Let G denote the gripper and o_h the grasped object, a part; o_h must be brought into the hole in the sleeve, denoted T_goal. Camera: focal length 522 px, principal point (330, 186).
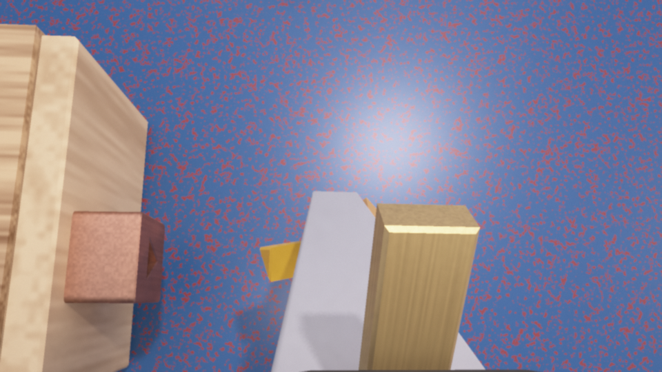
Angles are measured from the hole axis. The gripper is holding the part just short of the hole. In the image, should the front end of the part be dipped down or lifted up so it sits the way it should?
up
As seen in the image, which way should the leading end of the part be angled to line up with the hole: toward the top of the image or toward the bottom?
top
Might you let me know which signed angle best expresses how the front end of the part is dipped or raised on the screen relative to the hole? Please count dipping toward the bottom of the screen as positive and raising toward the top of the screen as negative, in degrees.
+10°
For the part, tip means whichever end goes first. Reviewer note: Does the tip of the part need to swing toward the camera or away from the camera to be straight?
The tip needs to swing 21° away from the camera.
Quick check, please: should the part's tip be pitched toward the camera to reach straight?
No
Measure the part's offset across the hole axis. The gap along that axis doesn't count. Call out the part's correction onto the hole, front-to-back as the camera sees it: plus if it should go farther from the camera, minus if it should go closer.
+14.4 mm
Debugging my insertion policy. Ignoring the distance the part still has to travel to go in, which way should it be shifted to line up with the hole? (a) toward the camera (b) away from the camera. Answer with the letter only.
b
